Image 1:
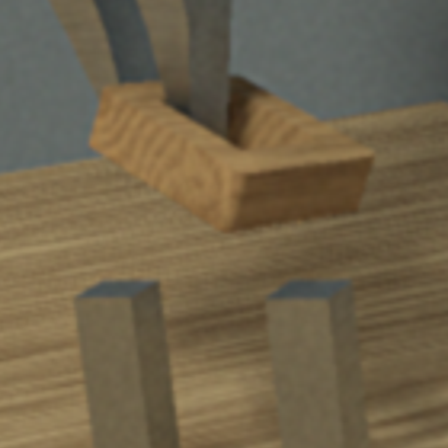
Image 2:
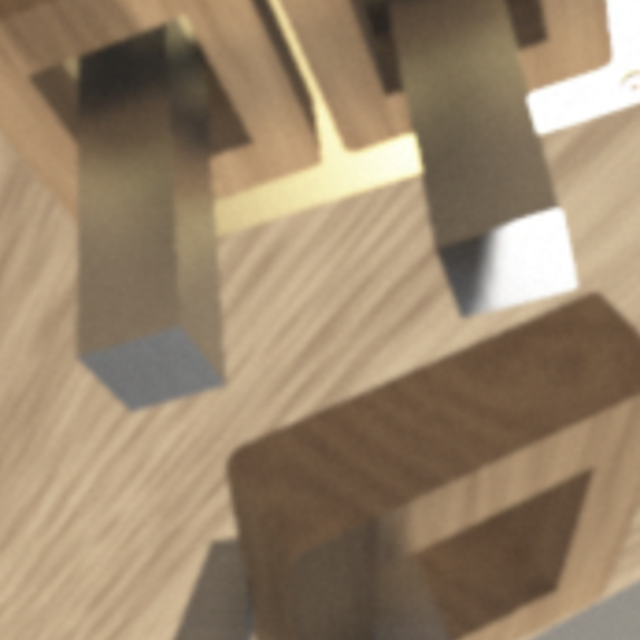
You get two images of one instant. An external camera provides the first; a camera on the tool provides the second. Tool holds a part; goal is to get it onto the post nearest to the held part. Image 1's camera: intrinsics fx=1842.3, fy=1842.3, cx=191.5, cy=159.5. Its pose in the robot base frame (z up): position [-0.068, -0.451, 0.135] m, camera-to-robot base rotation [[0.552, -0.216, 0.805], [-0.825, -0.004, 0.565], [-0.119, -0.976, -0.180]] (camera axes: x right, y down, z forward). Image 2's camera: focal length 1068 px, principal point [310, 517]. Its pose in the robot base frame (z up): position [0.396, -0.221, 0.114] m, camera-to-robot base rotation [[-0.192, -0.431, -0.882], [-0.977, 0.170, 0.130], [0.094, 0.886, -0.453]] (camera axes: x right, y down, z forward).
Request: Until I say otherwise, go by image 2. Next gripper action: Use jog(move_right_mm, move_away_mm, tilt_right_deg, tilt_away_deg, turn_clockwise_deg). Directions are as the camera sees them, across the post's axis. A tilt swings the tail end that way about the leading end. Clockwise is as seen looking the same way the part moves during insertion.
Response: jog(16.7, -4.1, -24, 2, -19)
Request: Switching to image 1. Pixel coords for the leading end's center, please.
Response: [224, 178]
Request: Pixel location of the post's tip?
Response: [308, 289]
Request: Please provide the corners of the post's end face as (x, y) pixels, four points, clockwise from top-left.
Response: [264, 298], [290, 280], [352, 280], [328, 299]
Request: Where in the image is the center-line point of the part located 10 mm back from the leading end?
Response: [235, 138]
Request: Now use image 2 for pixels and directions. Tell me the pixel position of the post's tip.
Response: [507, 268]
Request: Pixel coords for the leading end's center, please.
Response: [413, 492]
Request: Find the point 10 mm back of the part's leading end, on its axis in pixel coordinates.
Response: [456, 552]
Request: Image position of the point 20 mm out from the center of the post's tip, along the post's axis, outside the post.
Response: [536, 397]
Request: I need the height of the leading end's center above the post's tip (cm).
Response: 2.73 cm
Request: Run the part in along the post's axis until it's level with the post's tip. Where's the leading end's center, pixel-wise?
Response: [385, 314]
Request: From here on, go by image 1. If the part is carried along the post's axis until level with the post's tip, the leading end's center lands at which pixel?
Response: [237, 291]
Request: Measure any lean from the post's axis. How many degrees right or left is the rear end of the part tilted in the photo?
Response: 21.2° right.
